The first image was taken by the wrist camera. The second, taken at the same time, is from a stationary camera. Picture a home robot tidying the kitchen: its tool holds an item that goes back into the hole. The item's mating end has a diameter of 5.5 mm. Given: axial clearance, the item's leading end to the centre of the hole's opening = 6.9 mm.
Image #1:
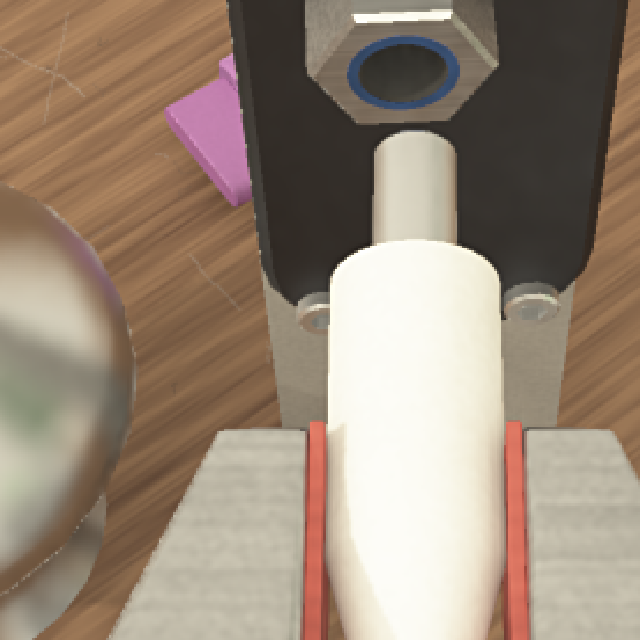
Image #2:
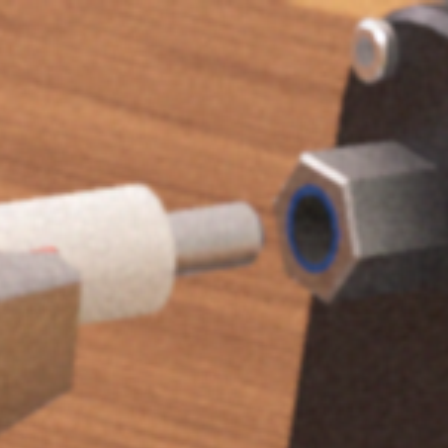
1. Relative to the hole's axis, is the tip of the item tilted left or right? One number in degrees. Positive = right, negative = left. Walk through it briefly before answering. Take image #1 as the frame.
Tip at (415, 146)
30 mm back along its center line: (415, 558)
If it were straight, that would be at (441, 552)
The difference has a component of 26.0 px left
At about 16.78 px/mm, that's 26.0 / 16.78 = 1.5 mm
Its rear end leans asin(1.5 / 30) = 3° that way, so its tip points right
So: 3
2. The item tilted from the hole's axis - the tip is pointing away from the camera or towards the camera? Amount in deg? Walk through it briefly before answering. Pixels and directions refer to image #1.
Tip at (415, 146)
30 mm back along its center line: (415, 558)
If it were straight, that would be at (441, 552)
The difference has a component of 5.8 px away from the camera
At about 7.13 px/mm, that's 5.8 / 7.13 = 0.8 mm
Its rear end leans asin(0.8 / 30) = 2° that way, so its tip points towards the camera
So: 2° towards
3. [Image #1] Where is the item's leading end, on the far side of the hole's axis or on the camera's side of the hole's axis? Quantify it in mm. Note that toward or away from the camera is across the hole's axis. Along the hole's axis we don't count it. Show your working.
Image #1: tip at (415, 146), hole at (403, 73)
Image #2: tip at (252, 233), hole at (312, 229)
Let g be the gap along the axis, d the offset away from image #1's camera, and s the offset to the right in image #1
s ≈ 0.5 mm
In image #1 it looks 4.9 mm out along the axis: 0.77 g + 0.64 d = 4.9
In image #2 it looks -0.4 mm across the axis (down is positive): 0.91 d + 0.41 s = -0.4
Solving: g = 6.9 mm, d = -0.7 mm
So: 0.7 mm to the camera's side
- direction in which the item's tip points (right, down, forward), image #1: [0.01, -0.89, 0.46]
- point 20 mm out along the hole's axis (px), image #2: (121, 257)
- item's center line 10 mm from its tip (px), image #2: (152, 248)
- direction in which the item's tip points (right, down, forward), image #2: [0.91, -0.19, 0.37]
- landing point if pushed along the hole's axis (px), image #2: (316, 223)
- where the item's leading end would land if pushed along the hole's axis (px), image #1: (409, 66)
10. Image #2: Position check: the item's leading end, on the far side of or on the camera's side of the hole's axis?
camera's side
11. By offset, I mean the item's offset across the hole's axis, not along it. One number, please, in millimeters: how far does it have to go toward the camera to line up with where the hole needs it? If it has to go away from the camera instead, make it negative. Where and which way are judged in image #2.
-0.7 mm
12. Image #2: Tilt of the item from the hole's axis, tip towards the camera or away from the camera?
towards
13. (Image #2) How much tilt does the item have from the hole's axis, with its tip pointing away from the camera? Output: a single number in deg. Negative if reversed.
-3
